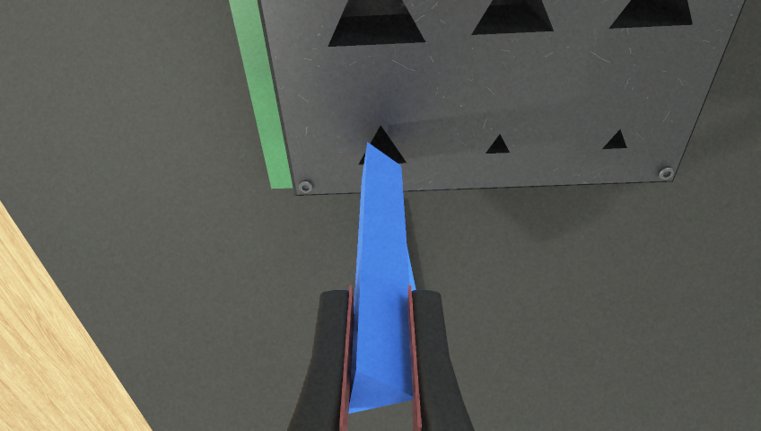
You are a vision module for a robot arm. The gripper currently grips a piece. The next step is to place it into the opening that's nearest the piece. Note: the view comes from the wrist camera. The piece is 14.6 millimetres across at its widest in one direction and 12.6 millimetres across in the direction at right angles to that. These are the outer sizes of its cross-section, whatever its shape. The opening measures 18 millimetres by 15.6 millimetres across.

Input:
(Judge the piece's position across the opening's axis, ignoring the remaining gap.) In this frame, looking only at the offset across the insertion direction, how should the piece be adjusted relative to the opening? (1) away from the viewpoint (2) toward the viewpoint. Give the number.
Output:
1

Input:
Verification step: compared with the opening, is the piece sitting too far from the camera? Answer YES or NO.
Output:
NO

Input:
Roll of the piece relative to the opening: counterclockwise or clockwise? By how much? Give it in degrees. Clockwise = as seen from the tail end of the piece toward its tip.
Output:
19 deg counterclockwise

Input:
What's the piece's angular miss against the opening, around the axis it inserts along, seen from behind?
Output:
19 degrees counterclockwise

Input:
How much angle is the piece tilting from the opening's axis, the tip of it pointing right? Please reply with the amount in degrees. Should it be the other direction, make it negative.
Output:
0

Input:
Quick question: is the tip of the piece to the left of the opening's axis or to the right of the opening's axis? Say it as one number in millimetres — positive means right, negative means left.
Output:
-2

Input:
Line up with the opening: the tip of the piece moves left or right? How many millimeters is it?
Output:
2 mm right
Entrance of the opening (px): (381, 151)
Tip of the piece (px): (376, 162)
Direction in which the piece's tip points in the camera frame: [0.00, -0.60, 0.80]
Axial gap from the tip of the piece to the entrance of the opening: 11 mm
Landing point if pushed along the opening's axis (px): (376, 147)
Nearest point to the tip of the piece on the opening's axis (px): (381, 166)
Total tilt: 0 deg
